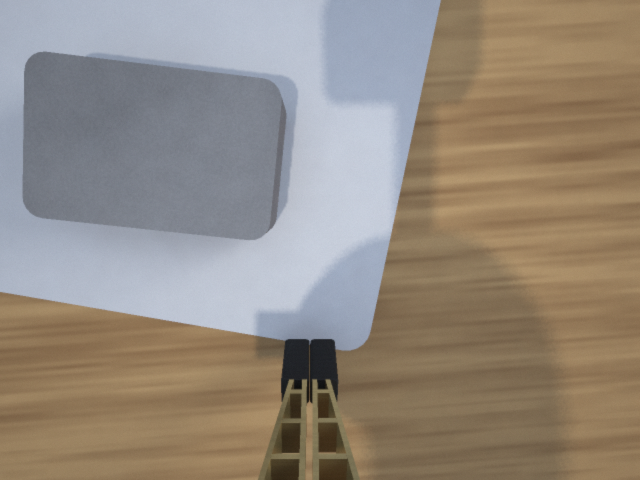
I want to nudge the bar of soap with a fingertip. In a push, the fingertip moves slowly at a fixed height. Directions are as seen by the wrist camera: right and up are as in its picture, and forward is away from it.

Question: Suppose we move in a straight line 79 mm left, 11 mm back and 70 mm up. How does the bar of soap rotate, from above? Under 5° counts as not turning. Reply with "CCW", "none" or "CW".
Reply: CW
